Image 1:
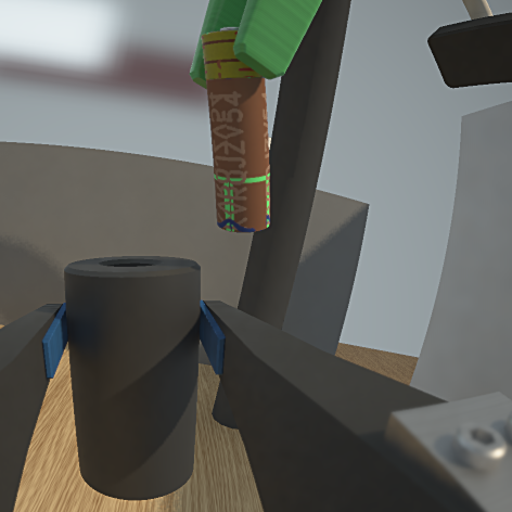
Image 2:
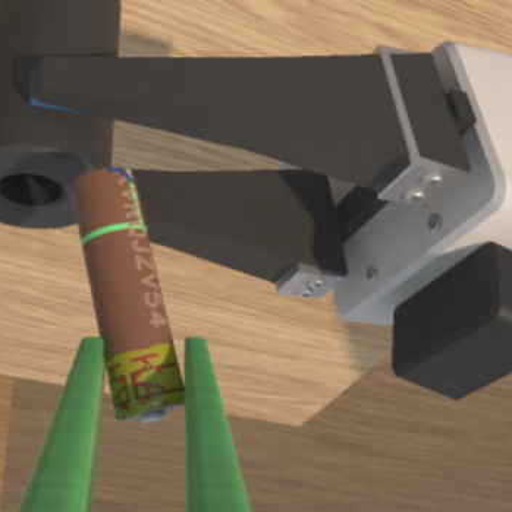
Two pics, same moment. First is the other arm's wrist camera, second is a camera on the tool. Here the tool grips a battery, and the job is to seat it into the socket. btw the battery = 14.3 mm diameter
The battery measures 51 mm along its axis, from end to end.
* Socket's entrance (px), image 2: (29, 193)
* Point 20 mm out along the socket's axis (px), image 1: (129, 194)
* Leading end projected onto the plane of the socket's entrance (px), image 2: (104, 137)
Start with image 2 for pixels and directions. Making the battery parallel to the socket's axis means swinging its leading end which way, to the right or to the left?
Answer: Right
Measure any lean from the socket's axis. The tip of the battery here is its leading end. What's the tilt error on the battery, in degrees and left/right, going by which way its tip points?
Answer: 16° left
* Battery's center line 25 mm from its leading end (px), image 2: (125, 288)
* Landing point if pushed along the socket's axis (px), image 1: (242, 266)
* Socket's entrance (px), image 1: (130, 262)
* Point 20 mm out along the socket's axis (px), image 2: (19, 264)
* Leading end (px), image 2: (101, 179)
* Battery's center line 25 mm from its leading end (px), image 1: (239, 131)
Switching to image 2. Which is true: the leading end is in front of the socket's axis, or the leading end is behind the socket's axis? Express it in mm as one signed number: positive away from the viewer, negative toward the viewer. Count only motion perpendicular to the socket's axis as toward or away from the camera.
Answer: -28.0
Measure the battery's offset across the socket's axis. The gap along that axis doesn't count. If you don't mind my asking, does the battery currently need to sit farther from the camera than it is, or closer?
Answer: farther
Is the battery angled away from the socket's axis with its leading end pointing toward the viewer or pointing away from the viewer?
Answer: Toward
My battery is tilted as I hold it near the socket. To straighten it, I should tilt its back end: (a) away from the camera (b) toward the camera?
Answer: b
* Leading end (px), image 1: (243, 224)
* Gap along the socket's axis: 11.6 mm
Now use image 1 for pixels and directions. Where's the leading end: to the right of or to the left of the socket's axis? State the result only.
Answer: Right
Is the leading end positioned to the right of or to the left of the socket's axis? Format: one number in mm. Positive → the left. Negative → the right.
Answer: -31.6
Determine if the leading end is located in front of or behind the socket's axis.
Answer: In front
